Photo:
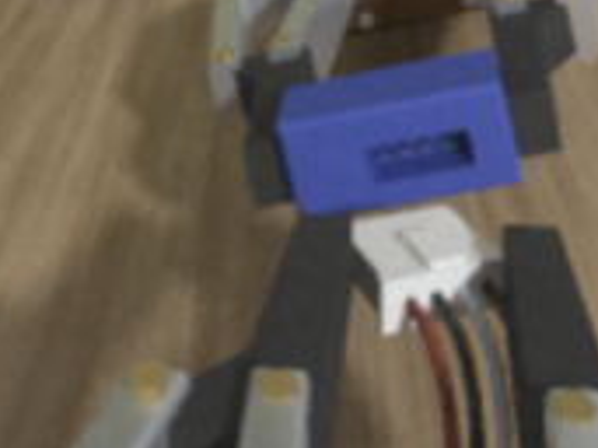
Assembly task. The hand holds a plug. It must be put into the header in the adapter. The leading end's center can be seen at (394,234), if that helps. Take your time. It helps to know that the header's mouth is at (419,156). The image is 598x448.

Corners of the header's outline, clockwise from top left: (362,148), (468,127), (477,165), (371,185)
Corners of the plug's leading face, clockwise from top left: (339,224), (447,204), (447,244), (338,266)
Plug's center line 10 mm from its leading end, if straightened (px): (392,275)
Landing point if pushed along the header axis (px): (396,159)

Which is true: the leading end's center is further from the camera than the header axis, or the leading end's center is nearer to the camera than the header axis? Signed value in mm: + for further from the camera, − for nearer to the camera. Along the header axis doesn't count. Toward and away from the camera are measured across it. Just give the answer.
0.7

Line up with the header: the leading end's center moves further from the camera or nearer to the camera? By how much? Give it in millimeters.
0.7 mm nearer

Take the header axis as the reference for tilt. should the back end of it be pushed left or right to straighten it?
left

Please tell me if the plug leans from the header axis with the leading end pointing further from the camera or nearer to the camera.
Further

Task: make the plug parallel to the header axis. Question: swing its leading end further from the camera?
No

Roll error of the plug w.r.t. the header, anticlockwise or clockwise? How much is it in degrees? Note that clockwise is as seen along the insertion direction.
15° clockwise

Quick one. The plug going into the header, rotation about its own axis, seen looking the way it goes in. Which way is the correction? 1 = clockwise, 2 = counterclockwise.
2
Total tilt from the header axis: 27°
